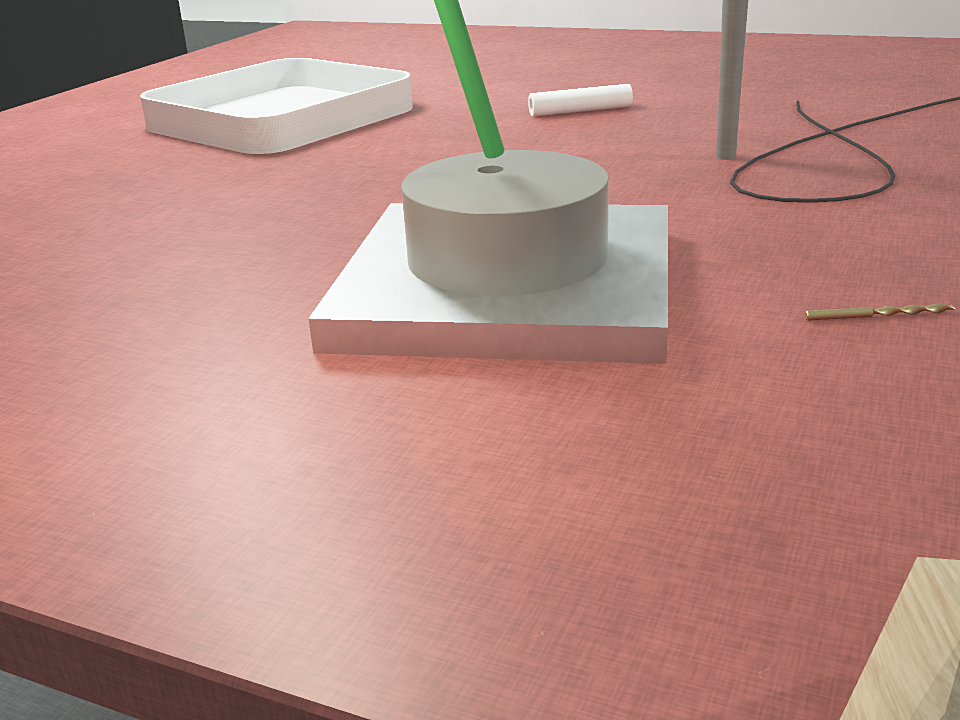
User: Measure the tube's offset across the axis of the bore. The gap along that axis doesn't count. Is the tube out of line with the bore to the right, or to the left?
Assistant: right

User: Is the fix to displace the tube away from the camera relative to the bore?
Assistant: Yes

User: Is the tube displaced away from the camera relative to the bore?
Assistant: No

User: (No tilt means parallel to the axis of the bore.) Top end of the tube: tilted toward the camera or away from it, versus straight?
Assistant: Toward

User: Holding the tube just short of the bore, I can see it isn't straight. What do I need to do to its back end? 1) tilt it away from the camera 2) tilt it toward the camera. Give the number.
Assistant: 1

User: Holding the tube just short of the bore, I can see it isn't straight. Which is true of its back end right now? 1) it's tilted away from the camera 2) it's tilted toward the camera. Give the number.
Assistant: 2

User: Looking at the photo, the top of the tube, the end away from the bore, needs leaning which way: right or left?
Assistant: right
